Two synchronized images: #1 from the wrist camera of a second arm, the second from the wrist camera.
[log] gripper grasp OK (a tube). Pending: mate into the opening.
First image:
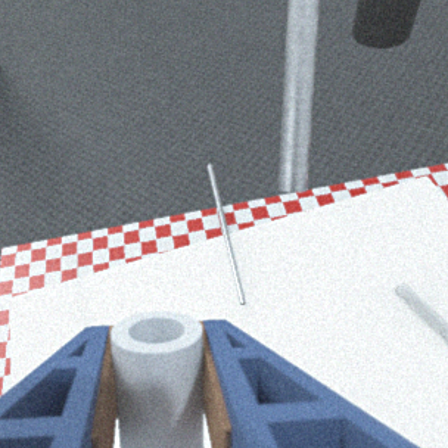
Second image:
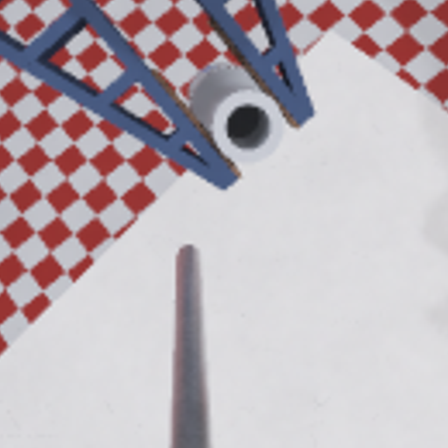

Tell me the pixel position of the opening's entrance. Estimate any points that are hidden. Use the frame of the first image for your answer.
(156, 329)
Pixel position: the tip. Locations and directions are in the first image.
(292, 190)
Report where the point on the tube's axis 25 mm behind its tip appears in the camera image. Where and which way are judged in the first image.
(301, 43)
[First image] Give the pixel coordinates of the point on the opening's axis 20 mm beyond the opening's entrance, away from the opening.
(150, 216)
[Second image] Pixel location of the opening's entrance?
(248, 127)
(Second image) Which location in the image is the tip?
(188, 257)
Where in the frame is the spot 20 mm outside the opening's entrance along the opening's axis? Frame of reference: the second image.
(255, 135)
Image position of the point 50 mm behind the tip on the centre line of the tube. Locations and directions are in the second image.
(189, 329)
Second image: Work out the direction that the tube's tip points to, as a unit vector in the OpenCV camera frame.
[-0.03, -0.32, 0.95]
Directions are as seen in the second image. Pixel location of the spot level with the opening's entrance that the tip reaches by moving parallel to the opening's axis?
(187, 238)
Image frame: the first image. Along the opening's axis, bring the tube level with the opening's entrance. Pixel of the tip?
(288, 299)
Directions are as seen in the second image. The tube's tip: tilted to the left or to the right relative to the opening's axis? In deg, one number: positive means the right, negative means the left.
1
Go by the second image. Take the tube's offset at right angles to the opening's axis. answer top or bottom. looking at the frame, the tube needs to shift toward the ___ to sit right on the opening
top
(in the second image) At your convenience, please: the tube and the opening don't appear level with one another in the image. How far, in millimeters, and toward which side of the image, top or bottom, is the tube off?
Toward the bottom, 24.4 mm
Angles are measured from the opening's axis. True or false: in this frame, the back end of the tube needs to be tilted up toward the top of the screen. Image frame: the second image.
True
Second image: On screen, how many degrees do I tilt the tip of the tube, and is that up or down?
2°, down
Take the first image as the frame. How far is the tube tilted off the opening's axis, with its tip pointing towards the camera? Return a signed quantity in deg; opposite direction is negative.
1
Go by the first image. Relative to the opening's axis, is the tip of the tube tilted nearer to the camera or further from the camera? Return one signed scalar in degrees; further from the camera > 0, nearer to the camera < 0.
-1
